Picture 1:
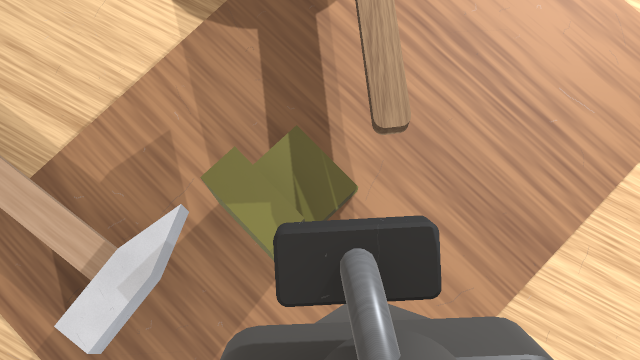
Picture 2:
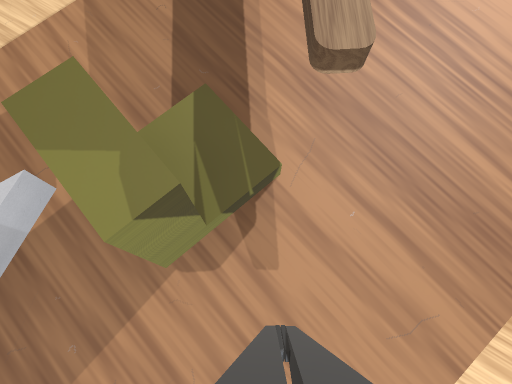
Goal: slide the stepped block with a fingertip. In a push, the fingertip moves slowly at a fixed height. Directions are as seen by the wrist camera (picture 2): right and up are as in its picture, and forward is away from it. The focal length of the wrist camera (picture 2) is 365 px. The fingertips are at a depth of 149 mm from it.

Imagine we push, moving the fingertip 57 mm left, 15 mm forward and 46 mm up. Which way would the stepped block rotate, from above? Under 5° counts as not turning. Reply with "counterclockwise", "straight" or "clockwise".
clockwise

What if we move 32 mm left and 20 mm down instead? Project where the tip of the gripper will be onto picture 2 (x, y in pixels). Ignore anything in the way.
(201, 378)
